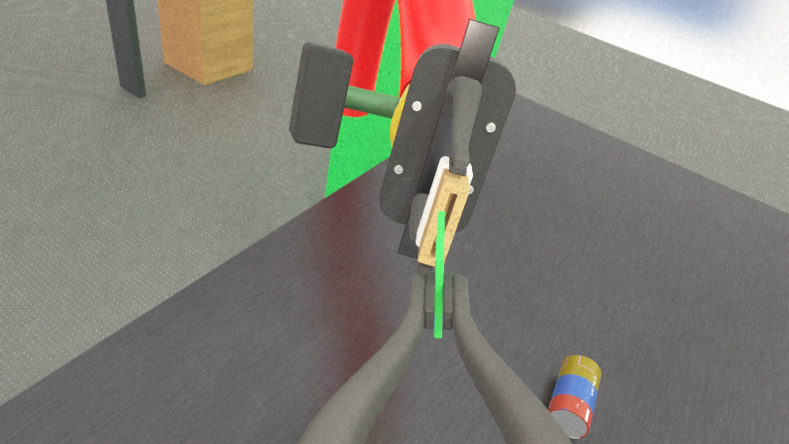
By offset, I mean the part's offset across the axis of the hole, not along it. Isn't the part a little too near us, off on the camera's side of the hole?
No

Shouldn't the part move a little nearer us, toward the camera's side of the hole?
Yes

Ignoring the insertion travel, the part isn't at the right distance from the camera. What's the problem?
It's too far from the camera.

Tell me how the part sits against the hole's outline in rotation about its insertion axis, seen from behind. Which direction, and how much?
Counterclockwise, 16 degrees

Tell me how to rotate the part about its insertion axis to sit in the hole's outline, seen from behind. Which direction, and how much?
Clockwise, 16 degrees

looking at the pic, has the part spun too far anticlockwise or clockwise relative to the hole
anticlockwise
